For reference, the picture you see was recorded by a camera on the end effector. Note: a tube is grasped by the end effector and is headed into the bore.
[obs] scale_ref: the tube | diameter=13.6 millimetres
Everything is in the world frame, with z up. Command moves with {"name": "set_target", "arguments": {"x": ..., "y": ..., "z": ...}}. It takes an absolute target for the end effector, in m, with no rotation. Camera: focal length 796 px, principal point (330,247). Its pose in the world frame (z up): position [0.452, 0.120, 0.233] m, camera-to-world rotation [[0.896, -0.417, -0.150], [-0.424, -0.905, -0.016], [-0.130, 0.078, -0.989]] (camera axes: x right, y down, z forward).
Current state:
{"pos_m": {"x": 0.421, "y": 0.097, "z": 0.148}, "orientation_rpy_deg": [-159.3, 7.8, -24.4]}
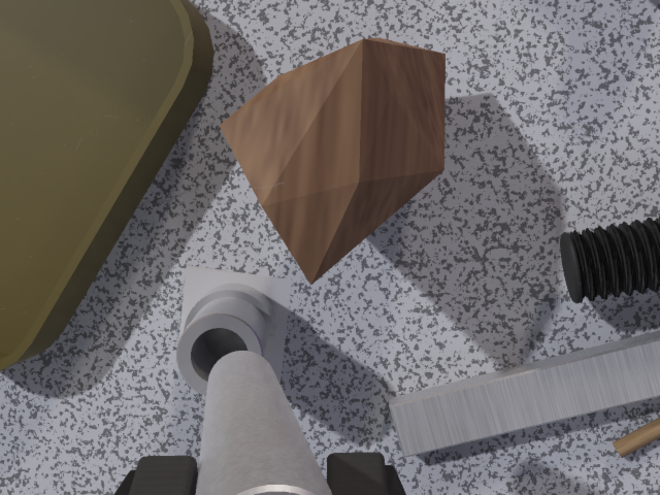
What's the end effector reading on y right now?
0.097 m
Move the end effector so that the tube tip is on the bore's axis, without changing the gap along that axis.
{"name": "set_target", "arguments": {"x": 0.412, "y": 0.097, "z": 0.149}}
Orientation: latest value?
[-159.3, 7.8, -24.4]
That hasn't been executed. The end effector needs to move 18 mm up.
{"name": "set_target", "arguments": {"x": 0.421, "y": 0.097, "z": 0.166}}
